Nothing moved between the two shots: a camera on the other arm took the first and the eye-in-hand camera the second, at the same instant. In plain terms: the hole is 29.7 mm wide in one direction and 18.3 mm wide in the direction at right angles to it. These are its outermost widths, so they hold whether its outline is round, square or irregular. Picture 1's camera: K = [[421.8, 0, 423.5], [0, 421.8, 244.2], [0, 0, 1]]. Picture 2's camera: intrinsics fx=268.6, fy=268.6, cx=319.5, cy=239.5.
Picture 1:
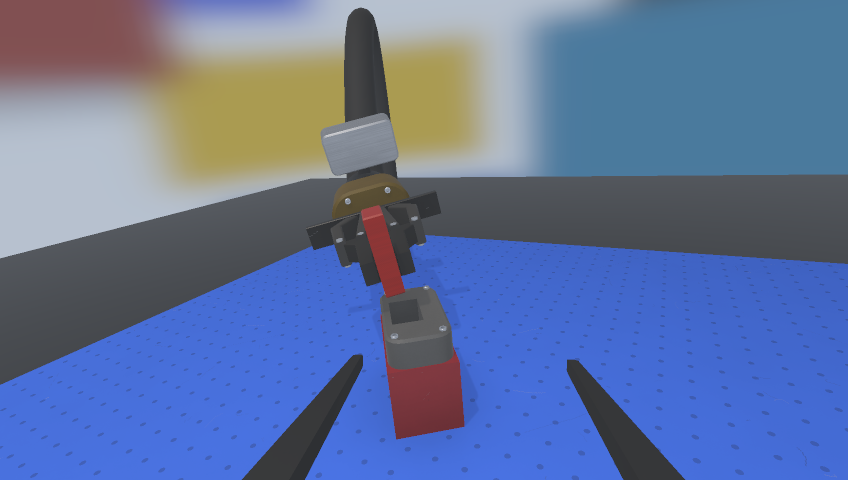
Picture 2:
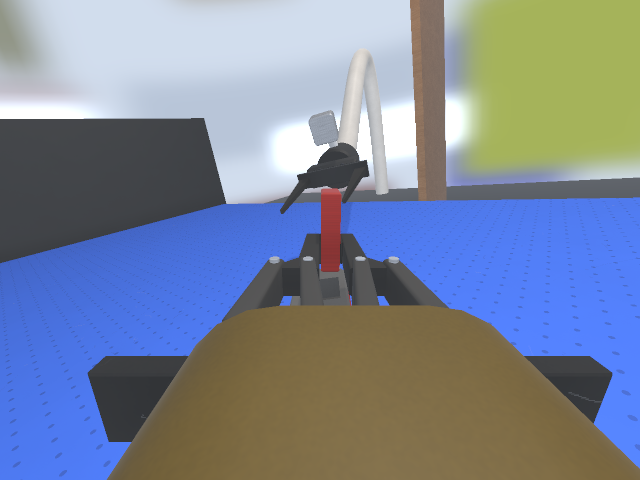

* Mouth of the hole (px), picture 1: (405, 310)
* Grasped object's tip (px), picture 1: (394, 288)
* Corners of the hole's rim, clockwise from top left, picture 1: (388, 302), (416, 298), (423, 319), (392, 324)
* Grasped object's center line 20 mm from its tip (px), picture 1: (385, 257)
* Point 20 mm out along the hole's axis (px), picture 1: (401, 280)
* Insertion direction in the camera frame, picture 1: [0.09, 0.95, 0.30]
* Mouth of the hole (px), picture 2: (325, 288)
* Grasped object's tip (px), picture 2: (329, 265)
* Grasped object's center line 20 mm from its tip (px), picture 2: (330, 235)
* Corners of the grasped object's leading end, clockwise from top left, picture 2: (322, 259), (336, 259), (338, 271), (322, 271)
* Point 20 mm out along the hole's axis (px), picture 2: (321, 261)
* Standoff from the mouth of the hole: 16 mm
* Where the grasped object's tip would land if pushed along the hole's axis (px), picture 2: (333, 287)
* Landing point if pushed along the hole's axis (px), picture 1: (397, 312)
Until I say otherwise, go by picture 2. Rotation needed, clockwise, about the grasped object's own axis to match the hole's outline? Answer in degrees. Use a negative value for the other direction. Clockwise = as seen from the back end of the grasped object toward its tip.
1
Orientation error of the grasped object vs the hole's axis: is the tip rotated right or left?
Left
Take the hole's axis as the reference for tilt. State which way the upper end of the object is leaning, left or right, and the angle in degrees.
Right, 9 degrees
